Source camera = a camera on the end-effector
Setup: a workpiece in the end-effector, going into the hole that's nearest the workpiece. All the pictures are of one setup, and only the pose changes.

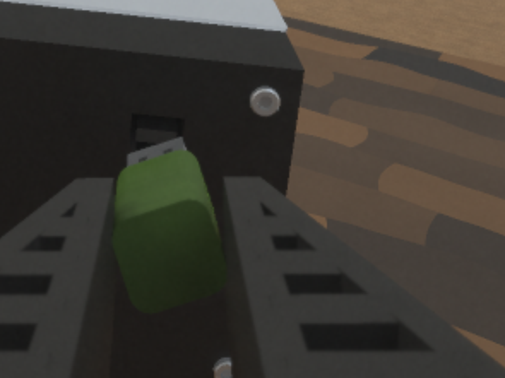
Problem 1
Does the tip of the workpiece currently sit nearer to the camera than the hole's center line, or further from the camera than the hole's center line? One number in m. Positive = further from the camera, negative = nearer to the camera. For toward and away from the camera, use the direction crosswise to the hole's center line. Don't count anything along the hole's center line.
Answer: -0.0010

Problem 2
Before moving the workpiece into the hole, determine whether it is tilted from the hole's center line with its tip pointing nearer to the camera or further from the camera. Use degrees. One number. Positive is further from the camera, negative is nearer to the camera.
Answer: 11

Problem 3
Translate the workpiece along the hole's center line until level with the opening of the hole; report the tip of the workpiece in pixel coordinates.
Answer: [163, 132]

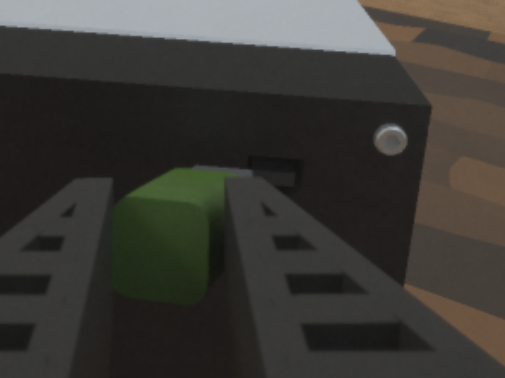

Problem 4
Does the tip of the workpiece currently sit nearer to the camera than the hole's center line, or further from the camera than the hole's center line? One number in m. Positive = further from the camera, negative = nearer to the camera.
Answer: -0.0033

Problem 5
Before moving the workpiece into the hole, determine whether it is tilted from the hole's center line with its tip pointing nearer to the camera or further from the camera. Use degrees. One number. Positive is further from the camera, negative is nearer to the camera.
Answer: 22

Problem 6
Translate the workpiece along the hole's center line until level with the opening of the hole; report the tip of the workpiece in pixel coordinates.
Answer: [220, 169]
